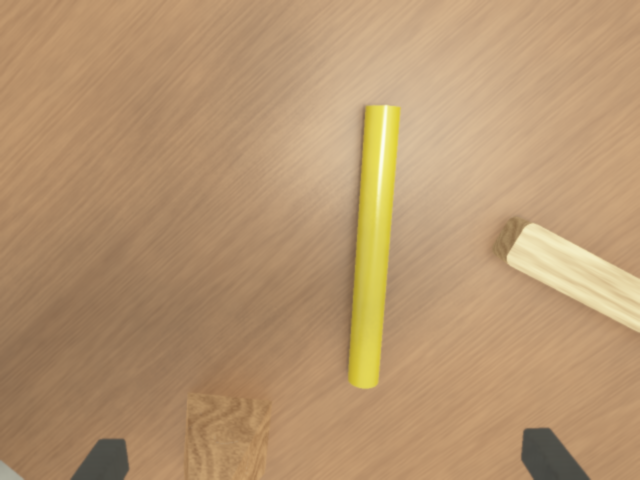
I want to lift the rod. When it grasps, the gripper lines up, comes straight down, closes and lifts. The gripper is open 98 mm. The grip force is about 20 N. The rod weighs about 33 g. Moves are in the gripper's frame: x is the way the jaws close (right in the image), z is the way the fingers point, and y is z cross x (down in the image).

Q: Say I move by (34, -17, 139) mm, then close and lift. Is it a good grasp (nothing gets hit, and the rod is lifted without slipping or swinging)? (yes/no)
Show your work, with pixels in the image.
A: Open fingertips: (291, 248) and (473, 243)
Their height above the table: 8 mm
Way in: clear.
The fingers overlap it by 10 mm from their tips.
Width at the pads: 17 mm
Once gripped, the pads press on it head-on.
Weight: about 33 g
Center of mass: (372, 252), 3 mm horizontally from the middle of where it's gripped
The pads can hold that.
Answer: yes

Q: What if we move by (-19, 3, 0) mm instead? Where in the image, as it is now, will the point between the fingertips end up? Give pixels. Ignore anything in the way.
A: (250, 462)

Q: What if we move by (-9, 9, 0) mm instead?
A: (289, 479)

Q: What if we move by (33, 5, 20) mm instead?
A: (435, 414)
